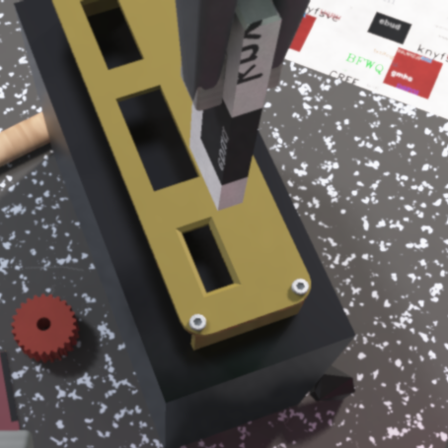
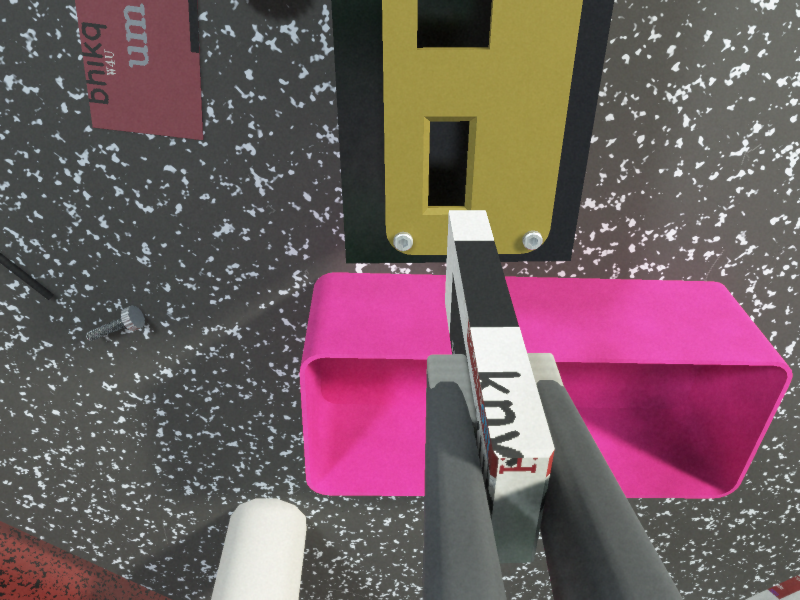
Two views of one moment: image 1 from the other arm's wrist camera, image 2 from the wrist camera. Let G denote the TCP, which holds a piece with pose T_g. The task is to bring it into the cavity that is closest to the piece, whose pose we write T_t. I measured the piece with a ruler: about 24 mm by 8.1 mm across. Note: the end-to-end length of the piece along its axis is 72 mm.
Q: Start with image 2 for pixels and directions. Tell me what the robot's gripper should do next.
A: It's lined up and straight, so push it straight in.
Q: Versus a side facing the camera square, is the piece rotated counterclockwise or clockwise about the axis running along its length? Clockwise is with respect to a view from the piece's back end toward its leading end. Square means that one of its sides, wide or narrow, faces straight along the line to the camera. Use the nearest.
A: Clockwise
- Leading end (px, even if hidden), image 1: (215,175)
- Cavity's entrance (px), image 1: (207,256)
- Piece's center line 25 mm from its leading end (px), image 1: (222,124)
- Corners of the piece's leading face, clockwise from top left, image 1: (192,149), (212,143), (239,202), (219,209)
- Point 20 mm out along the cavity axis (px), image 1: (211,231)
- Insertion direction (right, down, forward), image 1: [0.01, 0.27, 0.96]
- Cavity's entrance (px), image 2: (448,167)
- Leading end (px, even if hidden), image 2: (463,256)
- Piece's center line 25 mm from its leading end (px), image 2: (476,318)
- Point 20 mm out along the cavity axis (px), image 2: (454,195)
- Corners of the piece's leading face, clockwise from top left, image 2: (451,212), (481,211), (475,296), (447,297)
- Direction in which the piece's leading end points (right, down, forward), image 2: [-0.03, -0.56, 0.83]
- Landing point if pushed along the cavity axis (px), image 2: (445,165)
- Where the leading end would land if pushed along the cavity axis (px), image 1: (205,255)
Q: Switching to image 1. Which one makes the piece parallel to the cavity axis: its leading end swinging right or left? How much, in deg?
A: 0°
